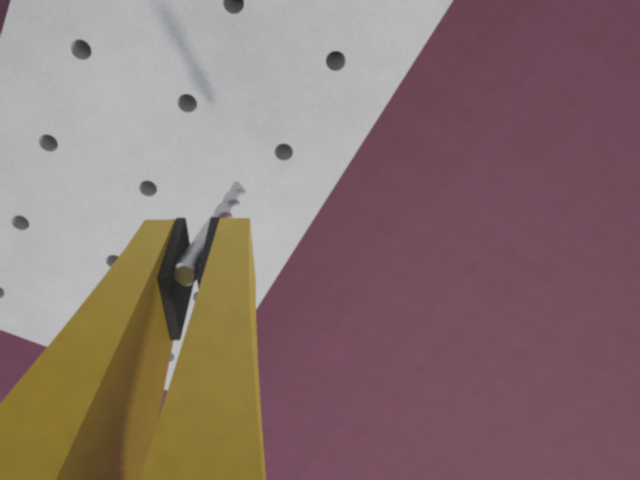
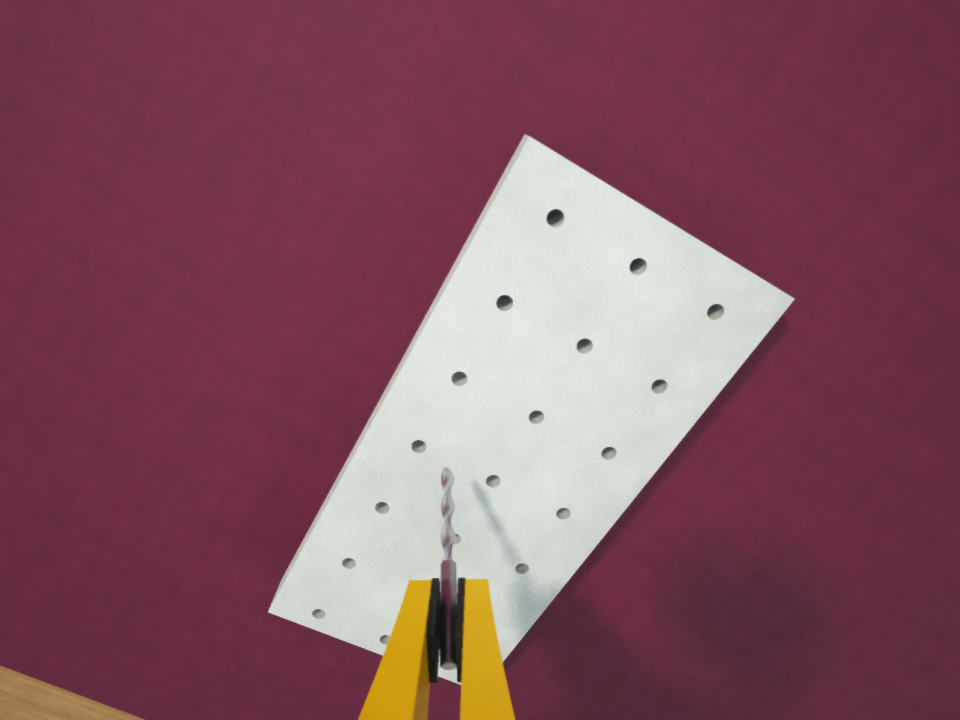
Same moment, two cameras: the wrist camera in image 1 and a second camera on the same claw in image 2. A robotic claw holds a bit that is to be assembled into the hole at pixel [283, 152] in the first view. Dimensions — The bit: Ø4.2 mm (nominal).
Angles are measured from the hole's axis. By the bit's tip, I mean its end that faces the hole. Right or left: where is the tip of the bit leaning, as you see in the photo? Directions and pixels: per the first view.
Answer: right
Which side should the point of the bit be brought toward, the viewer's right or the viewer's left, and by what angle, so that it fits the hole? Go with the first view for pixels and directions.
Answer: The viewer's left, 5°
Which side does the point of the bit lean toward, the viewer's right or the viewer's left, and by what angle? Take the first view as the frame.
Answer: The viewer's right, 5°
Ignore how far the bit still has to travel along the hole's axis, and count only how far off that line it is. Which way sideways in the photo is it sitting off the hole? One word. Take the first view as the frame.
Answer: left
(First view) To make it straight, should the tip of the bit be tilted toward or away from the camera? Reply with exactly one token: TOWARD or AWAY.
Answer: TOWARD
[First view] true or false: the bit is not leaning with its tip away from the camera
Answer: false
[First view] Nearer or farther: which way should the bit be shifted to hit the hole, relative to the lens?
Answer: Nearer
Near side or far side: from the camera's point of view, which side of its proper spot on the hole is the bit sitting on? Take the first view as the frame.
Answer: Far side
